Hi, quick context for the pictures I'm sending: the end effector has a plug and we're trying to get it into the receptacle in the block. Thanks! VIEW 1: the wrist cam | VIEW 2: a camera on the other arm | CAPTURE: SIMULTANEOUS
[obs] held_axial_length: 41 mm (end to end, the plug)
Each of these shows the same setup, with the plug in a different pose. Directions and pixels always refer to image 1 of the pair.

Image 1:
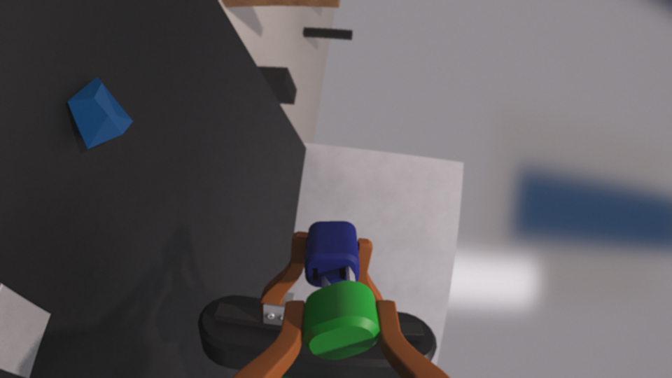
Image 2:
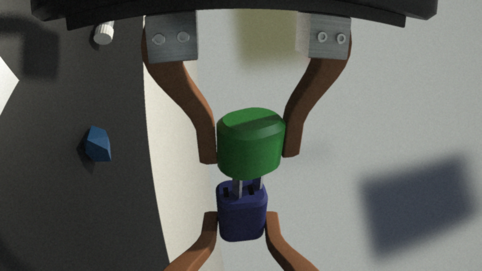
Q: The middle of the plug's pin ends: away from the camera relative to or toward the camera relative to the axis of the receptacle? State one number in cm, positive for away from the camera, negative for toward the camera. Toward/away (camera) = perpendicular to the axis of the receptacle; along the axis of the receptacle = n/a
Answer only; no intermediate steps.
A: 0.0

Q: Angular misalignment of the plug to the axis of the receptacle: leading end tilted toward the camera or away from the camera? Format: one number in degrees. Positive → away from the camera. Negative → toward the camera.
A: 0

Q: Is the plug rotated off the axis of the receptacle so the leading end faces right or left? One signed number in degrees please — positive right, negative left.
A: -2
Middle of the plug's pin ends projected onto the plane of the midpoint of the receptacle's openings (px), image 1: (338, 274)
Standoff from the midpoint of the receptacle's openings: 0.0 cm

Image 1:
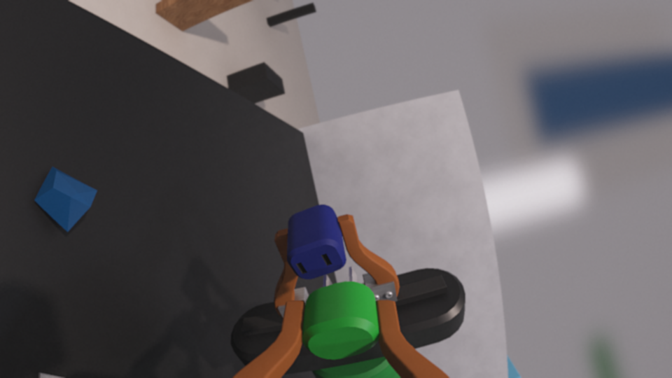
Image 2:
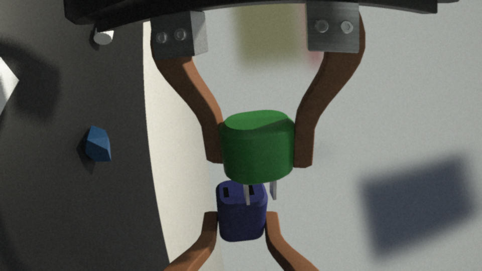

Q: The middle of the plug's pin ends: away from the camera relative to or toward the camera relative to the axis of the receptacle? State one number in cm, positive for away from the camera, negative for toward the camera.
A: 0.6

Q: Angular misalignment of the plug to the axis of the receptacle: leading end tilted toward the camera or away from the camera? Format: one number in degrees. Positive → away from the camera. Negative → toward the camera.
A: 4

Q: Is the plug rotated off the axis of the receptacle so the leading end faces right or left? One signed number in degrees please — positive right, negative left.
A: 6
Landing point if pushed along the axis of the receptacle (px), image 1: (339, 271)
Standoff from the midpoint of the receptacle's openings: 0.3 cm

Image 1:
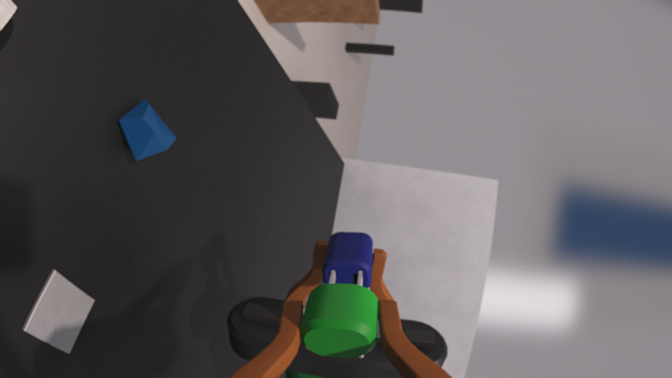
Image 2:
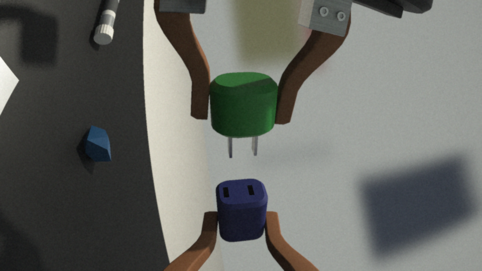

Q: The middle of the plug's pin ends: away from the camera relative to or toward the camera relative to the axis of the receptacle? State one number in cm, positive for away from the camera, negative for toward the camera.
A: -1.4

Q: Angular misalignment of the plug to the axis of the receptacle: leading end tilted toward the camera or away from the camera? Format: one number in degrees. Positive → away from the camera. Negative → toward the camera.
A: -3
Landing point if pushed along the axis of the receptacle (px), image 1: (349, 258)
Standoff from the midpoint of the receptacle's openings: 1.4 cm

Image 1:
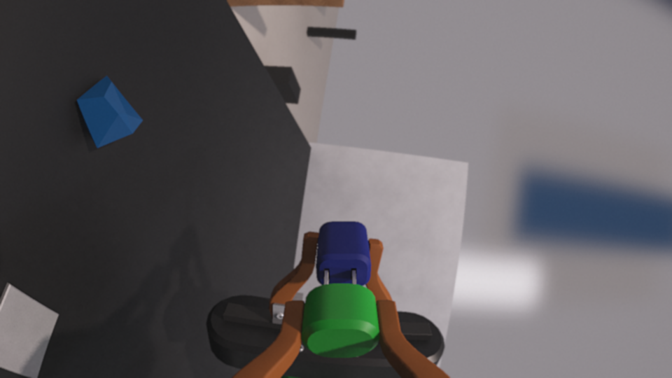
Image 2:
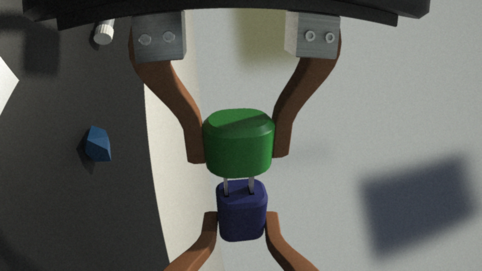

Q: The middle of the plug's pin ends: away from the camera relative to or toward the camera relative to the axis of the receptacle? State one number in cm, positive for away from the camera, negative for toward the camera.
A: 0.0

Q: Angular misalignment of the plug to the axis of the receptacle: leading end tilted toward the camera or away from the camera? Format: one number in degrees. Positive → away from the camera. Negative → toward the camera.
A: 0

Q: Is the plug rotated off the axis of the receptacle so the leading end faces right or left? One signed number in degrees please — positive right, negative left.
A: 0
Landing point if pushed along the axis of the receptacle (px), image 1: (340, 274)
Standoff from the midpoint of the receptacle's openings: 0.1 cm

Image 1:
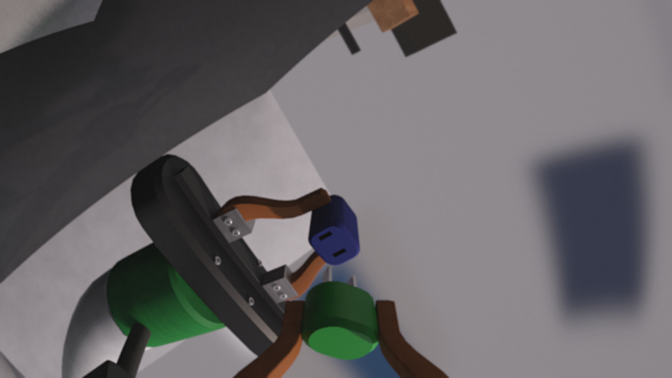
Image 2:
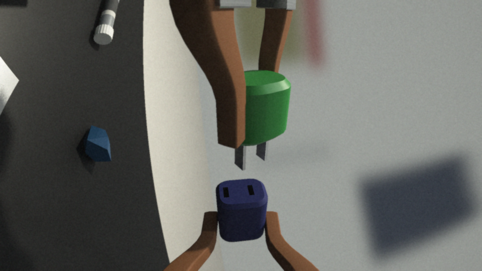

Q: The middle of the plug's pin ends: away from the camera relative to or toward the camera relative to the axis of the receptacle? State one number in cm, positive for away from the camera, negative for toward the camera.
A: 0.5

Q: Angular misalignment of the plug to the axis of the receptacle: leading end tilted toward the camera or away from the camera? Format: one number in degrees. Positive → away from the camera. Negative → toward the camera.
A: 0

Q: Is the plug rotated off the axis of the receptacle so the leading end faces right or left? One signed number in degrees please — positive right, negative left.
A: -1
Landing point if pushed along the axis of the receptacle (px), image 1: (339, 252)
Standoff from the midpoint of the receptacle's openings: 1.8 cm

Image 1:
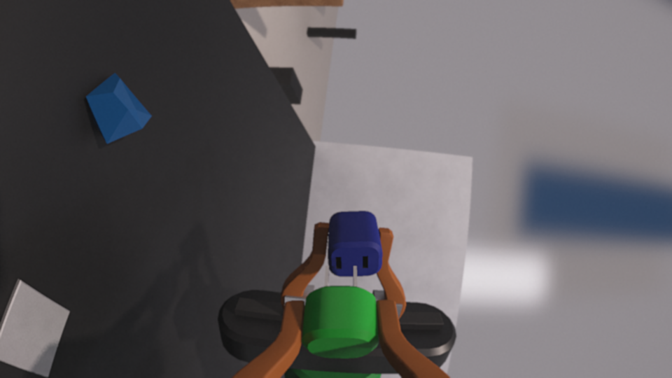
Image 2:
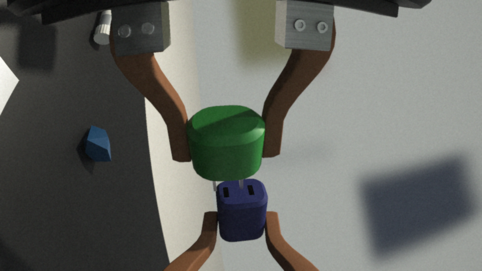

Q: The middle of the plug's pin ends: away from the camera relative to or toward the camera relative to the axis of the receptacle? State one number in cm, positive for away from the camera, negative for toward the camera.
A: 0.0

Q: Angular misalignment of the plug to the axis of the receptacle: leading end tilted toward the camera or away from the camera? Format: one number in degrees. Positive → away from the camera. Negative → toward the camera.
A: -10

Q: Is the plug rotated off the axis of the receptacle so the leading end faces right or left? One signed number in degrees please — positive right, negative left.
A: 1
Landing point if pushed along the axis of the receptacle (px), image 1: (341, 263)
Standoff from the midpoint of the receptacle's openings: 0.5 cm
